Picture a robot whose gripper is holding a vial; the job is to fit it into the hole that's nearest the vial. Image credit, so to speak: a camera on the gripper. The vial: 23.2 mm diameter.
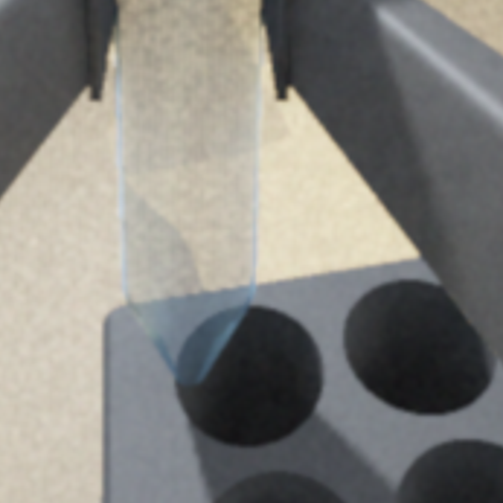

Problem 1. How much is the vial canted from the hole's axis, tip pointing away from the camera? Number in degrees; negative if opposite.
-4
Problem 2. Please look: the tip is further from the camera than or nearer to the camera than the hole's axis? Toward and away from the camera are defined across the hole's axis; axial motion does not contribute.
further
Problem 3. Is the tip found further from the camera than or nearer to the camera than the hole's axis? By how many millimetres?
further, 2 mm
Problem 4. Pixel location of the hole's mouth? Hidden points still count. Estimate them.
(248, 370)
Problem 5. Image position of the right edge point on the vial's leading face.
(204, 369)
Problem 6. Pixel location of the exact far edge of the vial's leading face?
(187, 357)
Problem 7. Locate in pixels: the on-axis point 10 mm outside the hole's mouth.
(243, 331)
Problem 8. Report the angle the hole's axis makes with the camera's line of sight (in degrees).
36°
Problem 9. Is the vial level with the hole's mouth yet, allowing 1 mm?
yes
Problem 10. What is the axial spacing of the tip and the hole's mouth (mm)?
1 mm
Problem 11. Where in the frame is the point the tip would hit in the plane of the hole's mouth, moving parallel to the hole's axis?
(189, 373)
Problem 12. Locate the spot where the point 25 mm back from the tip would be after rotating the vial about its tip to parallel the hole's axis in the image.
(171, 270)
